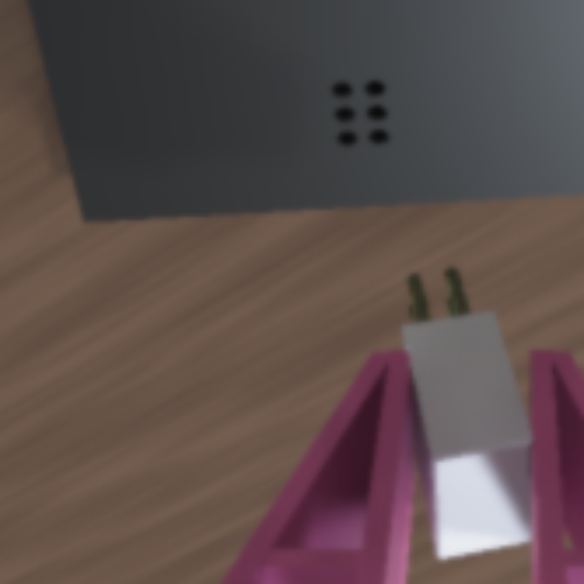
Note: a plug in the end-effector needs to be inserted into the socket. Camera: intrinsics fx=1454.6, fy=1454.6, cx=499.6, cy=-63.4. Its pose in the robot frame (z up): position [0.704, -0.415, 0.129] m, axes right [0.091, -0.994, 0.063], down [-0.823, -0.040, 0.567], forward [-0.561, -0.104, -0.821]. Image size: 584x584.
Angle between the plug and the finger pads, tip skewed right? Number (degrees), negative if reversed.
-12
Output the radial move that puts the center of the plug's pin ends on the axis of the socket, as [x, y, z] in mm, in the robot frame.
[-2.6, 7.1, 0.0]
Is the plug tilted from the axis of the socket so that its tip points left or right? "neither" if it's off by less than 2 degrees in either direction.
Left
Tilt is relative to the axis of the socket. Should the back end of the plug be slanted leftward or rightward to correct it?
It should be slanted leftward.
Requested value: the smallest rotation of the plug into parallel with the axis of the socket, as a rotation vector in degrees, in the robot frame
[-8, -7, 0]
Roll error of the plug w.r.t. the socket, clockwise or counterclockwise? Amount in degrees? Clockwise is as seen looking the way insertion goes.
Clockwise, 1 degree
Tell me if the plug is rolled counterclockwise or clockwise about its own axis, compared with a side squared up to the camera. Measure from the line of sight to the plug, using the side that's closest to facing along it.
Clockwise
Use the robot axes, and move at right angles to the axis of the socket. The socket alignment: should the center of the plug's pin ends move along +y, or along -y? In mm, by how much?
+y, 7.1 mm
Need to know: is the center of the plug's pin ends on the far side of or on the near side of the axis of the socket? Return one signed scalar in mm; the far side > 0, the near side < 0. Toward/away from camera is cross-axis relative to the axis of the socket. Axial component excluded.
-2.2
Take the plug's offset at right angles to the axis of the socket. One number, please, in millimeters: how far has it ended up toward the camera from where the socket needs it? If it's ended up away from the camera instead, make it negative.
+2.2 mm
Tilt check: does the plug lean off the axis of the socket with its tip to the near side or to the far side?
Far side
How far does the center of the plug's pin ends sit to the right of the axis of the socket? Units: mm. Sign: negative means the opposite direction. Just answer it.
7.2
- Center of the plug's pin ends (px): (434, 305)
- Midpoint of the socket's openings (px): (360, 114)
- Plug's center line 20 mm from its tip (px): (478, 474)
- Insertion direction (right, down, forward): [-0.06, -0.57, 0.82]
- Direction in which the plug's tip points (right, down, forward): [-0.21, -0.46, 0.86]
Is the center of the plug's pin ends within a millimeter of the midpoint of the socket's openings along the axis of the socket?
No
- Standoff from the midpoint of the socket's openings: 29.0 mm
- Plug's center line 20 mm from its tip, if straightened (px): (440, 496)
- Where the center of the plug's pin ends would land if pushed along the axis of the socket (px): (427, 98)
